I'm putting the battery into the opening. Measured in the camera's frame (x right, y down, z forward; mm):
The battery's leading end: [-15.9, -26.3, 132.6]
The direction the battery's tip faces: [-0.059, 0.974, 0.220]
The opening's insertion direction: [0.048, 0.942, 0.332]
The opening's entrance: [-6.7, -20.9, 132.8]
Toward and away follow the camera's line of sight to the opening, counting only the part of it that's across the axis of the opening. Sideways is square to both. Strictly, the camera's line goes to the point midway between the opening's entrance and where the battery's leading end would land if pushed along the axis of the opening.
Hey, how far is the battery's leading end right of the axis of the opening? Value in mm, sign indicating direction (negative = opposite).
-8.7
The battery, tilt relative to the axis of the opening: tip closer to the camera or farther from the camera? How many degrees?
6° closer
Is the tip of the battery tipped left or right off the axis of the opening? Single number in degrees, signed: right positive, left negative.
-7
